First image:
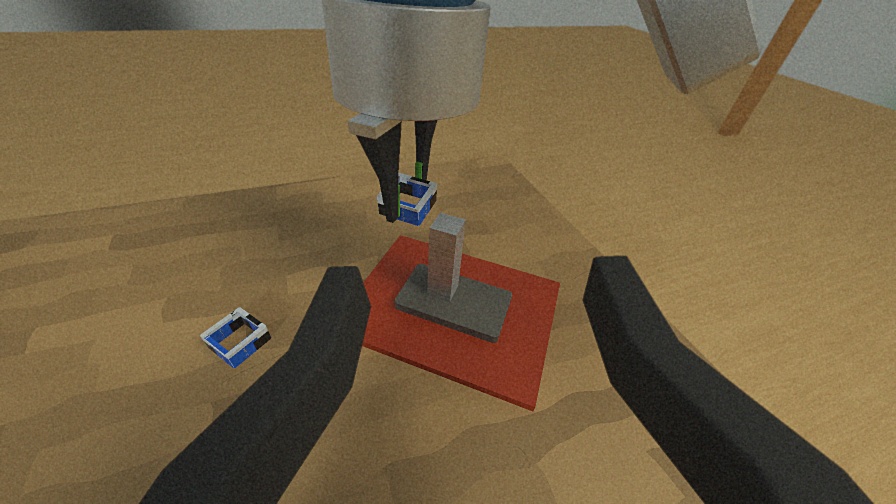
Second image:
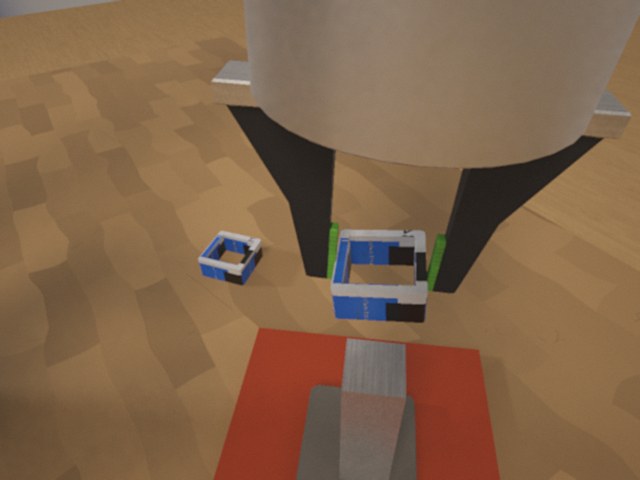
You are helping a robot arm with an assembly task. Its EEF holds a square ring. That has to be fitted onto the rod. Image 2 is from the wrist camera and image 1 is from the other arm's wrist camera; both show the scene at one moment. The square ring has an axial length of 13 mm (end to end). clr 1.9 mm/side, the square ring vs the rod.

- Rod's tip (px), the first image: (448, 223)
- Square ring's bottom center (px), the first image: (408, 206)
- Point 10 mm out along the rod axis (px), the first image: (449, 210)
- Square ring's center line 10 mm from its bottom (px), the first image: (407, 194)
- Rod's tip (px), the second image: (374, 366)
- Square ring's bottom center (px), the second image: (380, 287)
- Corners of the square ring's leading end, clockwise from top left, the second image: (343, 257), (423, 259), (425, 323), (333, 319)
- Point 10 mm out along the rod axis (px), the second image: (377, 345)
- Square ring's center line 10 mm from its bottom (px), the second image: (380, 266)
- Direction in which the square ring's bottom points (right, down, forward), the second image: [0.11, 0.75, 0.65]
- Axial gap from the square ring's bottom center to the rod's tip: 4.0 mm
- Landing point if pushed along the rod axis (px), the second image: (380, 296)
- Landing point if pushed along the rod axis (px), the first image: (408, 212)
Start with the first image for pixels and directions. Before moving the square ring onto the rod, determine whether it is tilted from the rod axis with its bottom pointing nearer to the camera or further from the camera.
Further
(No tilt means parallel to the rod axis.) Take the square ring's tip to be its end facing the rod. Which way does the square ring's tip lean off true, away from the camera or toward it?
Away
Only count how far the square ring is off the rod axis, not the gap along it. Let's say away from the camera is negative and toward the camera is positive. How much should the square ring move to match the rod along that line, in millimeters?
+10.8 mm
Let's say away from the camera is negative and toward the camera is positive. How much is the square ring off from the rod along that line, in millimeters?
-10.8 mm
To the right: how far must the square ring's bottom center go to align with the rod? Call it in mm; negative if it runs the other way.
24.9
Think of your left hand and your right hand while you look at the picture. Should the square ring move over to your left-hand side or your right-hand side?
It should move over to the right-hand side.
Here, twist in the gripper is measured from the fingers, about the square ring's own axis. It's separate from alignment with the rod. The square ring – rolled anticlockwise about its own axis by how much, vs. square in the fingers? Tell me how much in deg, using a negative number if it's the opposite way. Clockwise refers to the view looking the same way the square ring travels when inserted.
-1
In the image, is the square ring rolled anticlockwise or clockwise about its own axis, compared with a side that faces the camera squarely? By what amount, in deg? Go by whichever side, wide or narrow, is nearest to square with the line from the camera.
Clockwise, 28°
